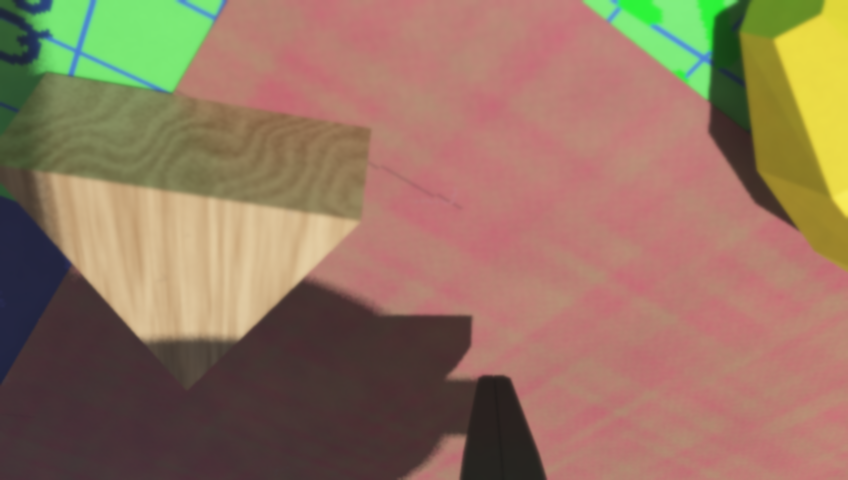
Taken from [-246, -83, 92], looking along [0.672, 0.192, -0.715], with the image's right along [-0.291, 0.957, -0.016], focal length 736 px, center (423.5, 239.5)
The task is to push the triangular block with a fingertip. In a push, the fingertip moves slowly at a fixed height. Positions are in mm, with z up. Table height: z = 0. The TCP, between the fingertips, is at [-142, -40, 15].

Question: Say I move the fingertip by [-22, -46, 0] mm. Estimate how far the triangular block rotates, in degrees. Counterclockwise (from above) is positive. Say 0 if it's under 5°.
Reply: 22
